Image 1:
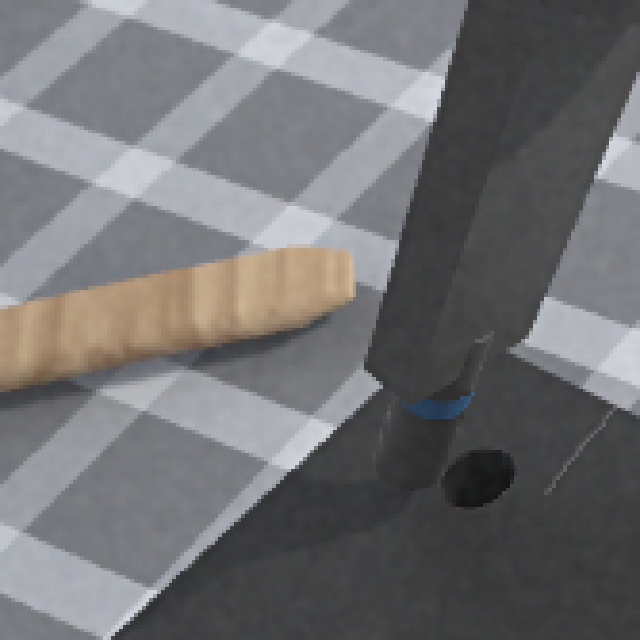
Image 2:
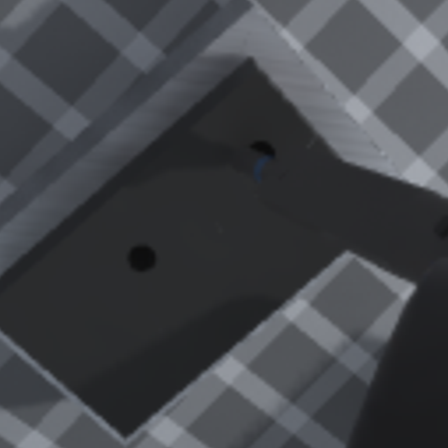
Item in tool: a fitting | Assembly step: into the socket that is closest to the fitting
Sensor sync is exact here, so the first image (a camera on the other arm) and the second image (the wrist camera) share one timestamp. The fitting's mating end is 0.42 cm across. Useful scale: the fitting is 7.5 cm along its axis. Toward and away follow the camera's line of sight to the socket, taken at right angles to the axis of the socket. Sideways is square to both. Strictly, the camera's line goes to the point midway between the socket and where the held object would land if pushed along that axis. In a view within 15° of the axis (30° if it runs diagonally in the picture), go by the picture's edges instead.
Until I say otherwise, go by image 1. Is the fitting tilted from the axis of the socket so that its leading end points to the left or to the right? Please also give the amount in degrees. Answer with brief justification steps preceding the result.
Leading end at [407, 465]
30 mm back along its center line: [535, 105]
If it were straight, that would be at [230, 113]
The difference has a component of 278.7 px to the right
At about 19.73 px/mm, that's 278.7 / 19.73 = 14.1 mm
Its tail end leans asin(14.1 / 30) = 28° that way, so its leading end points to the left
So: 28 degrees left
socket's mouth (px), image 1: [476, 477]
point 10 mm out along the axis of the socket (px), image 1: [427, 374]
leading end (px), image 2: [240, 159]
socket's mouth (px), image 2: [260, 155]
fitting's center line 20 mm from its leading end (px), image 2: [319, 193]
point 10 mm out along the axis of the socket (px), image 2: [267, 173]
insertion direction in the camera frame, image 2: [-0.20, -0.33, 0.92]
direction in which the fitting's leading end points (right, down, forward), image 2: [-0.65, -0.28, 0.70]
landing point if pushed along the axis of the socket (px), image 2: [239, 154]
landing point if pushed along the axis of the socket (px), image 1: [420, 490]
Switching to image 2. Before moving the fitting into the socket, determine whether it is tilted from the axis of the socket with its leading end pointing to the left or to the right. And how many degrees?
27 degrees left
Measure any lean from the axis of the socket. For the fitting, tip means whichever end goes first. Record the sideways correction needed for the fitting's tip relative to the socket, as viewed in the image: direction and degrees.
Right, 27°
